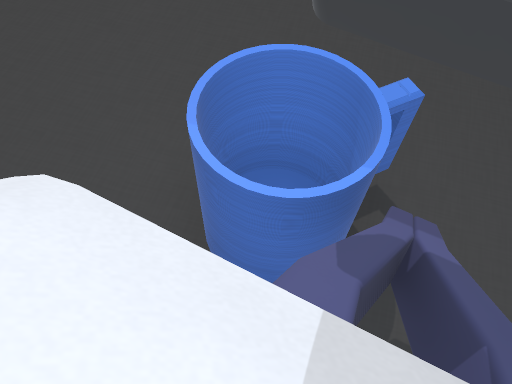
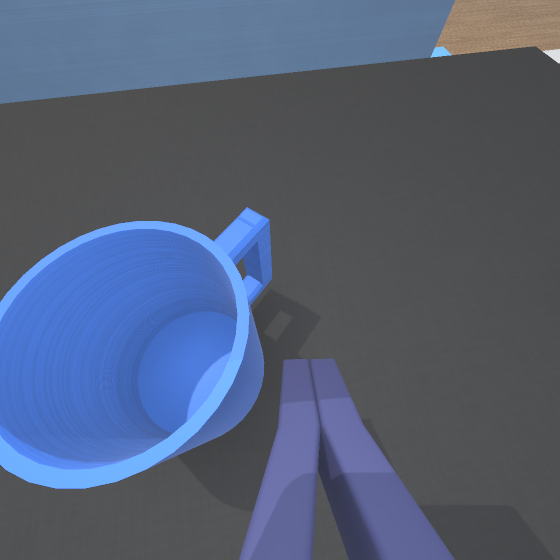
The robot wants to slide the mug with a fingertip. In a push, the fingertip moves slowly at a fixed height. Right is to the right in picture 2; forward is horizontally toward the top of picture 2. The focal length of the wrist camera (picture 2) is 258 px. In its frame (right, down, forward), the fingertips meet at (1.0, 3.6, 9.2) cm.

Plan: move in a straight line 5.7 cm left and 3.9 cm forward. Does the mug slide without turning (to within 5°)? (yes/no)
no
